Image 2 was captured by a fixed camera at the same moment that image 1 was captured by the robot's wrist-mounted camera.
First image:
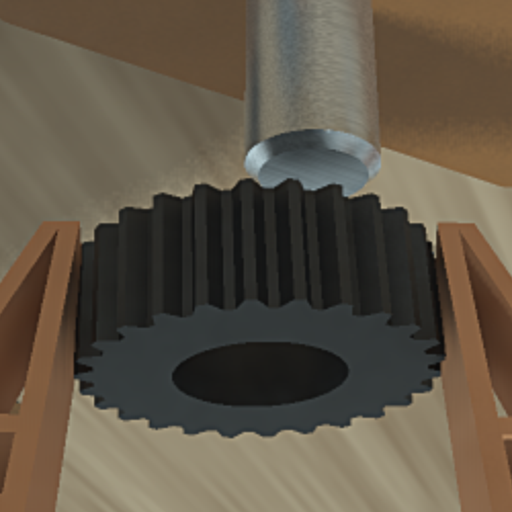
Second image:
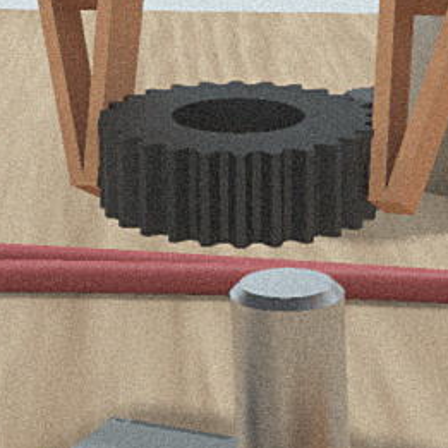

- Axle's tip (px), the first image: (313, 176)
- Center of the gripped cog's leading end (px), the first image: (255, 262)
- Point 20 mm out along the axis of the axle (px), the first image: (318, 386)
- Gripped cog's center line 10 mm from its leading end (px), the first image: (260, 372)
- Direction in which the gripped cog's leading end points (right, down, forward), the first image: [-0.03, -0.79, 0.61]
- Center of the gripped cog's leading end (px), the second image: (238, 202)
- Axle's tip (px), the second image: (286, 282)
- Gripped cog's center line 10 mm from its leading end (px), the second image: (237, 117)
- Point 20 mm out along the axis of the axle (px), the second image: (279, 109)
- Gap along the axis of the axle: 8.9 mm
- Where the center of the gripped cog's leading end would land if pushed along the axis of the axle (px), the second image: (241, 278)
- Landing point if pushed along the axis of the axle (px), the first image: (256, 174)

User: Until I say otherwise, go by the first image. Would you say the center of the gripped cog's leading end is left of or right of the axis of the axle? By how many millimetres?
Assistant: 5.3 mm left

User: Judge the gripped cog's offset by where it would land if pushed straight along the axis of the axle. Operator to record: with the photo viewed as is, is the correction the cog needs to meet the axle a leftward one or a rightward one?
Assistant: Rightward

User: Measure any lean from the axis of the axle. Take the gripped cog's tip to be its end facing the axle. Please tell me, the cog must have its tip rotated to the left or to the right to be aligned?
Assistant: To the right.

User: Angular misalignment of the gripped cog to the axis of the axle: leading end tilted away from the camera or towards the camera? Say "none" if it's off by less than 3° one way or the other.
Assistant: none

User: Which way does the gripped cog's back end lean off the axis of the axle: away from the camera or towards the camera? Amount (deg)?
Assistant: 1.1° away

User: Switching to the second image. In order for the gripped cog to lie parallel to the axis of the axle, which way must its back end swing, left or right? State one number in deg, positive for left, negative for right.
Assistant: 2.0

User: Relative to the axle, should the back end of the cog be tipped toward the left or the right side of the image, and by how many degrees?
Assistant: Toward the left side, 2.0 degrees
